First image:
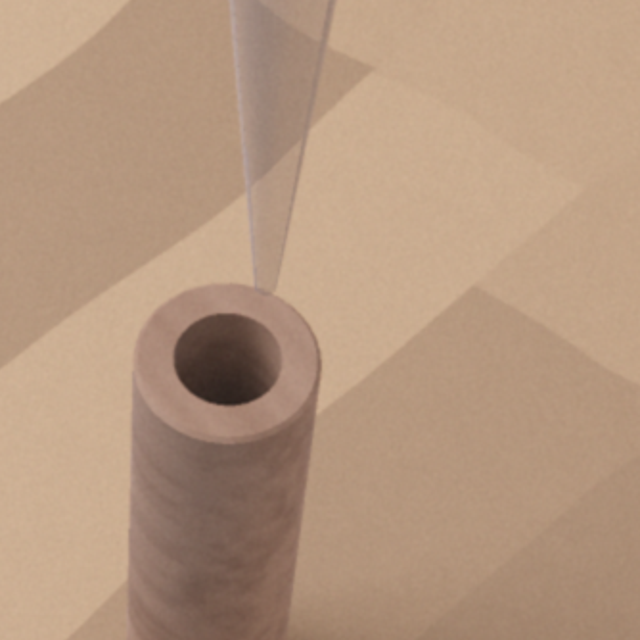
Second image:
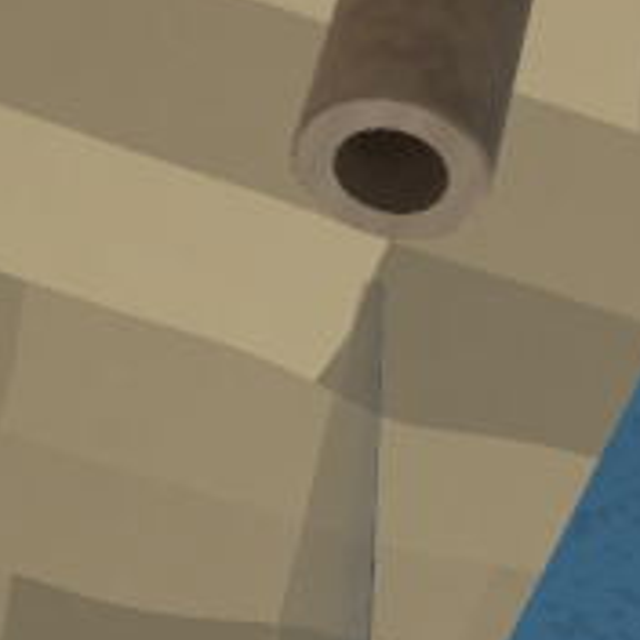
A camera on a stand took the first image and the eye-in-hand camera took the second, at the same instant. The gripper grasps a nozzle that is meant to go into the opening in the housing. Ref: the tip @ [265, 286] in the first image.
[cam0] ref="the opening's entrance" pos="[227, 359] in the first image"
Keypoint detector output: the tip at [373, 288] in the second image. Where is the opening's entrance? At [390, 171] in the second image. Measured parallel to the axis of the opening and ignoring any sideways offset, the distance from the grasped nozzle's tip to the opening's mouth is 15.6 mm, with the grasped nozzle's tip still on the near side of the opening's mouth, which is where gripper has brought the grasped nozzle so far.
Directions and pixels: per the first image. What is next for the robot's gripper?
Swing the nozzle's back end 5° to the far side, pivoting on its tip. Shift the nozzle 2.5 mm left and 3.1 mm to the far side. Then slide it straight in.
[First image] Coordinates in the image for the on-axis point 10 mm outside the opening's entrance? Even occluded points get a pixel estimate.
[233, 291]
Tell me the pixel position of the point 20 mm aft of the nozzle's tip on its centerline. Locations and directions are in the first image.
[273, 147]
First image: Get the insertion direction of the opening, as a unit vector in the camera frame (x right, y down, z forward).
[-0.06, 0.60, 0.80]
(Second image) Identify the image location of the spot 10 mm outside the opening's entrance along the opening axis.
[366, 264]
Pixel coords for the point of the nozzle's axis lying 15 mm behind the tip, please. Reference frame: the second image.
[350, 448]
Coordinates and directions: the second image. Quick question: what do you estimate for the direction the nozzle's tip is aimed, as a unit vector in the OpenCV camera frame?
[0.01, -0.71, 0.70]
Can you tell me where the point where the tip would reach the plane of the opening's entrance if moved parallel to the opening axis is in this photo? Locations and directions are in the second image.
[412, 140]
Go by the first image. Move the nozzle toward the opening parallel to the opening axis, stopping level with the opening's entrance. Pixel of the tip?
[255, 393]
